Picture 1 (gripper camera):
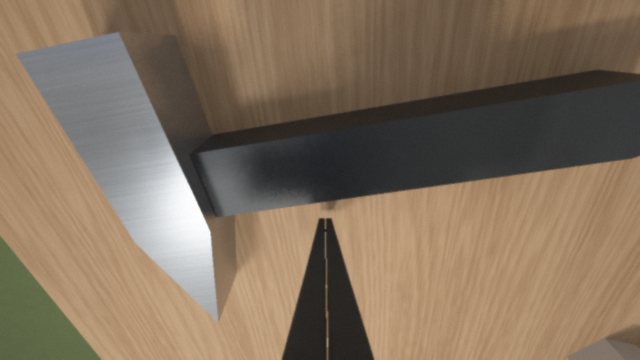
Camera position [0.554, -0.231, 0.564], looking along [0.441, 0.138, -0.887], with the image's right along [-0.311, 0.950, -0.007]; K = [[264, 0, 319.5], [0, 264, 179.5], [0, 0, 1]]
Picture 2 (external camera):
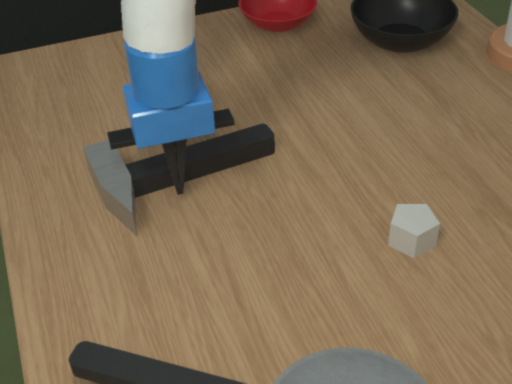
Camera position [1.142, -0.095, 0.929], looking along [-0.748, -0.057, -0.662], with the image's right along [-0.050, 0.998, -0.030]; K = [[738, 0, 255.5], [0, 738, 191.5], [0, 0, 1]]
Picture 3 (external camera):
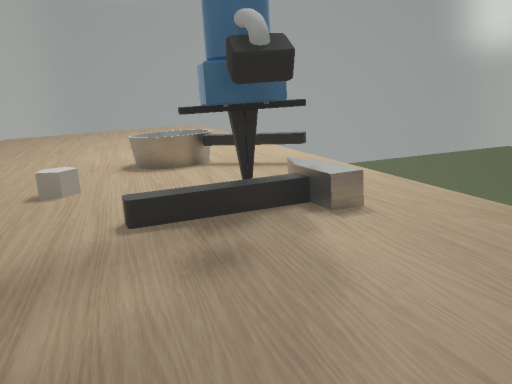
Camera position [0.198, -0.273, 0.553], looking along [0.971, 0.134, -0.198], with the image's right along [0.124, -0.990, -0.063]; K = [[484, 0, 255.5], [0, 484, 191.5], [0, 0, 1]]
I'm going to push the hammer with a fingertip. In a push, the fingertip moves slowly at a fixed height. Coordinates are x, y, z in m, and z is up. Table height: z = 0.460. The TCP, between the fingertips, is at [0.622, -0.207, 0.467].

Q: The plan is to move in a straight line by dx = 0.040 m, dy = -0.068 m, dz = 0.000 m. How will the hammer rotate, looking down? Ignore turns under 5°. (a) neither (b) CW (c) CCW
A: b
